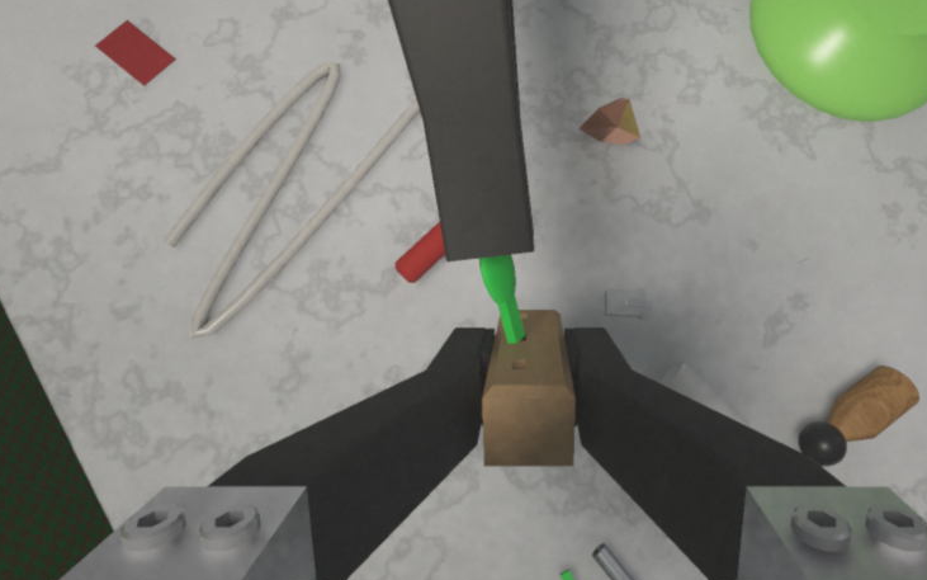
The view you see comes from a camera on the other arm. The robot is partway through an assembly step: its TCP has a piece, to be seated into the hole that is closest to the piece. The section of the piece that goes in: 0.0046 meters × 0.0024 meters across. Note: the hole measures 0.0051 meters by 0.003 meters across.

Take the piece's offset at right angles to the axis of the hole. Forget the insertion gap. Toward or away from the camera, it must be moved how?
Away from the camera

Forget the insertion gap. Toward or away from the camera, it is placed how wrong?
Too much toward the camera

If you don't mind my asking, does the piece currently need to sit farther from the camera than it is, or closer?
farther

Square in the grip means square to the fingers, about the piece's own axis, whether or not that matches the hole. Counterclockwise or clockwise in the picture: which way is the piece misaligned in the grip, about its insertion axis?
clockwise

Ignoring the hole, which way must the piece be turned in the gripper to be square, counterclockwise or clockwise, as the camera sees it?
It must be turned counterclockwise in the gripper.

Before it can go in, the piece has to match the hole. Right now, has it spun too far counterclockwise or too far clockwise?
clockwise

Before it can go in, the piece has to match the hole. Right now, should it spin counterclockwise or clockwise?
counterclockwise

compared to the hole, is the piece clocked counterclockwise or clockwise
clockwise

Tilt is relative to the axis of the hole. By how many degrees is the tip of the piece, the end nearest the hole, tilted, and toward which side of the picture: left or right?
14° to the right

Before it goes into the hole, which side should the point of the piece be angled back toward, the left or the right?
It should be angled back toward the left.

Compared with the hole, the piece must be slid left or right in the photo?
Right

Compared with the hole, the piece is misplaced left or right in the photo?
Left
